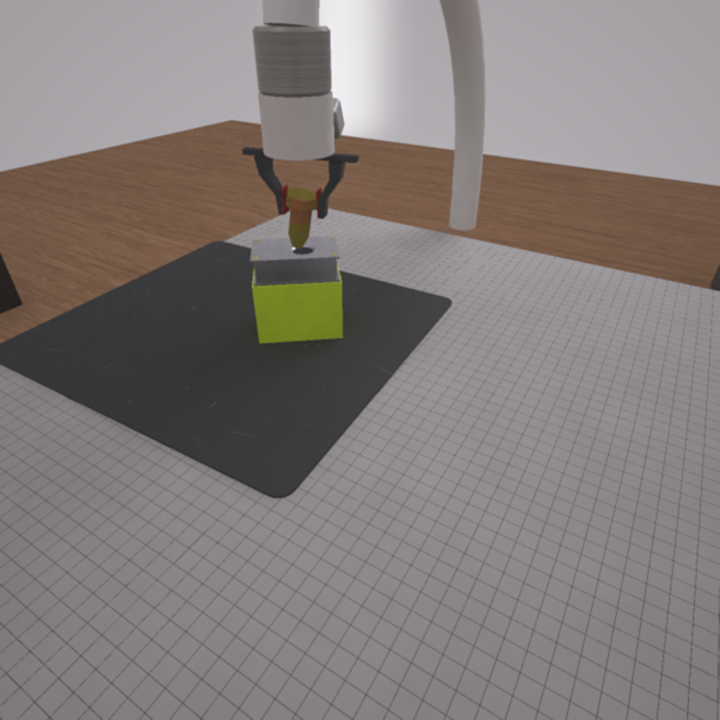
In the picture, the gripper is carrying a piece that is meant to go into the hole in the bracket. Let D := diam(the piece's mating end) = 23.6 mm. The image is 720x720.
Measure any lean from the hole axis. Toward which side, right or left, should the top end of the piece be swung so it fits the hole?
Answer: left

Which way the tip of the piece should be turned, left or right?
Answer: It should be turned to the right.

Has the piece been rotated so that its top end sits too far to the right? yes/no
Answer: yes

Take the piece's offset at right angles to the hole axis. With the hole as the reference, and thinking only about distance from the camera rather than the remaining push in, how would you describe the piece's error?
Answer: Closer to the camera than the target

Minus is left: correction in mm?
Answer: 6 mm

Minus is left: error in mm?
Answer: -6 mm
